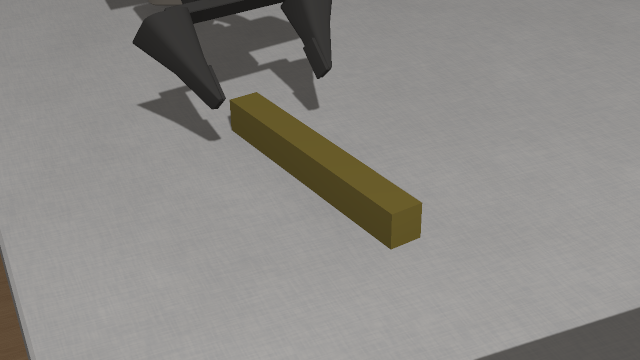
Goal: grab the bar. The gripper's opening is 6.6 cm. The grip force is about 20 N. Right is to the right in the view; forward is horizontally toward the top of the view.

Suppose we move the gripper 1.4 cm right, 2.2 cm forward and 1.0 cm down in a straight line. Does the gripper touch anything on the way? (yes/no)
no
